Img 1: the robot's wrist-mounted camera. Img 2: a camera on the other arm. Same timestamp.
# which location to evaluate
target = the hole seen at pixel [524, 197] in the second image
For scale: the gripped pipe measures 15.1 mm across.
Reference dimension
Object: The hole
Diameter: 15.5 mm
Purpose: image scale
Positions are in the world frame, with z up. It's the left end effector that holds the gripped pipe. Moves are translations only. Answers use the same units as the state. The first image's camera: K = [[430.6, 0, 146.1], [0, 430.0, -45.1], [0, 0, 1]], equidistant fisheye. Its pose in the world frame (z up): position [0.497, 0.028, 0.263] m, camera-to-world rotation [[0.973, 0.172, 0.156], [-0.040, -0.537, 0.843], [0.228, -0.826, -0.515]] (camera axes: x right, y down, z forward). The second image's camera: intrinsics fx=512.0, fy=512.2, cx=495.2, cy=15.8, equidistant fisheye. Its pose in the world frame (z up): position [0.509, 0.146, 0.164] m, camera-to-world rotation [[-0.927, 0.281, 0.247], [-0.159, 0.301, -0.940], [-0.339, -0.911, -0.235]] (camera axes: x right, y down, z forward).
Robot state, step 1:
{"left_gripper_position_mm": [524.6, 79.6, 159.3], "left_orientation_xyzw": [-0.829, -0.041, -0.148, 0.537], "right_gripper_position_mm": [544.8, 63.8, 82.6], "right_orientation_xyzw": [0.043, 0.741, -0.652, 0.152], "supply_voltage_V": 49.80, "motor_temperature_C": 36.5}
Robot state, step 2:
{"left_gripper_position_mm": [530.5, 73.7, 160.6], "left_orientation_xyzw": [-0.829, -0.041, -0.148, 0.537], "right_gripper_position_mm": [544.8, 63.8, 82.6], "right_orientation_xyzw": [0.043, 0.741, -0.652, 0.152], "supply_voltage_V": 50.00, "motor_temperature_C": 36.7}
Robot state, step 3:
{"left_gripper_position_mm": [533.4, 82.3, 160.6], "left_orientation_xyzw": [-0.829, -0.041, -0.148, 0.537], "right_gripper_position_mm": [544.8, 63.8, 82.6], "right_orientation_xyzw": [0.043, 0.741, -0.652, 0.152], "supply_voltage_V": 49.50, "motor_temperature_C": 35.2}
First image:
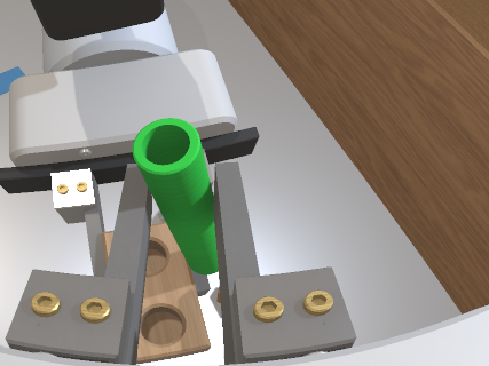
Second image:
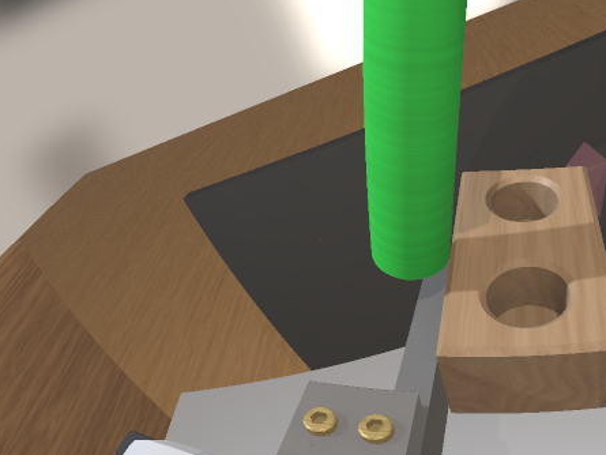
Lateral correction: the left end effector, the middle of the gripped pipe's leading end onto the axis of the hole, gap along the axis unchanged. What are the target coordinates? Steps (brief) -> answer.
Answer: Now at [533.4, 82.3, 160.6]
Move by [-17.9, -25.3, -5.3]
x: 533.4 - 17.9 = 515.5
y: 82.3 - 25.3 = 57.0
z: 160.6 - 5.3 = 155.3
Answer: [515.5, 57.0, 155.3]

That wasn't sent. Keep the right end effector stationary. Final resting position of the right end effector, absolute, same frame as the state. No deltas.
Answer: [544.8, 63.8, 82.6]
